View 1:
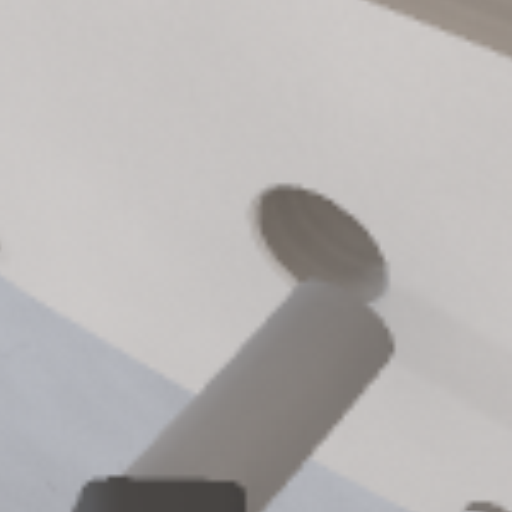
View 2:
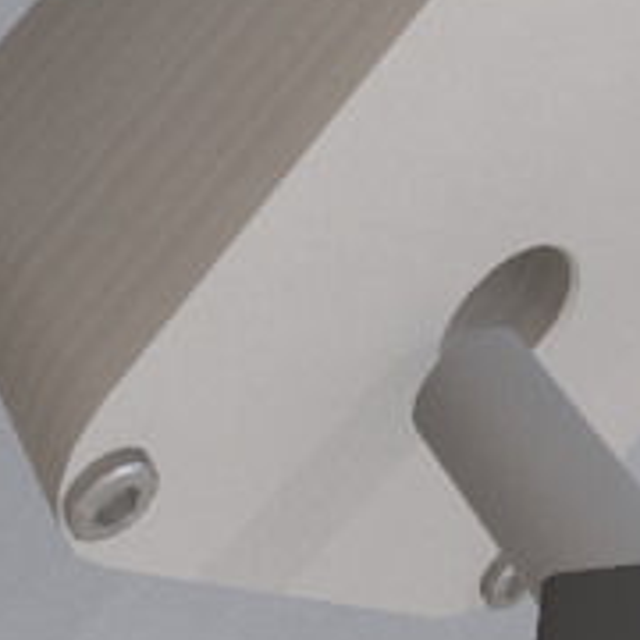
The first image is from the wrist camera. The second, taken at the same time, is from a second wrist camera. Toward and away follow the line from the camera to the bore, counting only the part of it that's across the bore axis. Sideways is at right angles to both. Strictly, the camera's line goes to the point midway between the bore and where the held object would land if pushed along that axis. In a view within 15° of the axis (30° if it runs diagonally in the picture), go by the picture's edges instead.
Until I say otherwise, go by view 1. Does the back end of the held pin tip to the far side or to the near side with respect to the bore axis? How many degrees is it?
1° to the far side
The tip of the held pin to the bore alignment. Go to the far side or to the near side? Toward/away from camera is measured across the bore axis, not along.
near side
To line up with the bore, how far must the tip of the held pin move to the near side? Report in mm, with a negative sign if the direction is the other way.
1.7
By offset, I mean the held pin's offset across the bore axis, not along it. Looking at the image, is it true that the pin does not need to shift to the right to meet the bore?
Yes
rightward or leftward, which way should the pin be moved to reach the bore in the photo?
leftward
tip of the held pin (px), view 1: [342, 324]
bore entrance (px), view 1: [317, 250]
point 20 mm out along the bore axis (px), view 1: [166, 410]
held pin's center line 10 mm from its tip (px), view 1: [270, 406]
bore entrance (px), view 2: [510, 319]
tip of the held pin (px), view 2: [468, 382]
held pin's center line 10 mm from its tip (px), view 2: [540, 478]
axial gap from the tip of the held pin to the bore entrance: 2.9 mm
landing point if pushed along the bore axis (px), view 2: [449, 357]
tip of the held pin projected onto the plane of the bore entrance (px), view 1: [361, 301]
